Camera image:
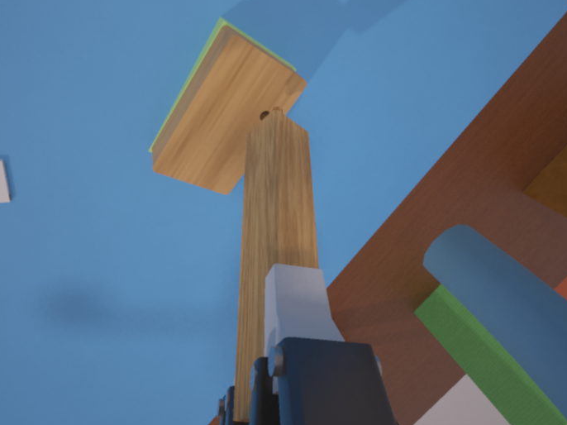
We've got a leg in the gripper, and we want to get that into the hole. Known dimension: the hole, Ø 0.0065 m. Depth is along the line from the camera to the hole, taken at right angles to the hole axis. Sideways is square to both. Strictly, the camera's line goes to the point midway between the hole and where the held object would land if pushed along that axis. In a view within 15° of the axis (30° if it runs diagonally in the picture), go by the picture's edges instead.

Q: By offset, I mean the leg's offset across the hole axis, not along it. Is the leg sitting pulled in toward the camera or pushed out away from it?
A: Pulled in toward the camera, 4.6 mm.

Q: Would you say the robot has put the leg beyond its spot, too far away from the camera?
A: No

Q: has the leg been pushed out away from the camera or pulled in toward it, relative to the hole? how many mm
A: pulled in toward the camera, 4.6 mm

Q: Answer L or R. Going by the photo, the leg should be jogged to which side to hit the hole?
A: L

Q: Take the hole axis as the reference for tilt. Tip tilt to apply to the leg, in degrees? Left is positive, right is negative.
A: +21°

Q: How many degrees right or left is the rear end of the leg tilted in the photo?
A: 21° left.

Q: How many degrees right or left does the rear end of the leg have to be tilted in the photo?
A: 21° right.
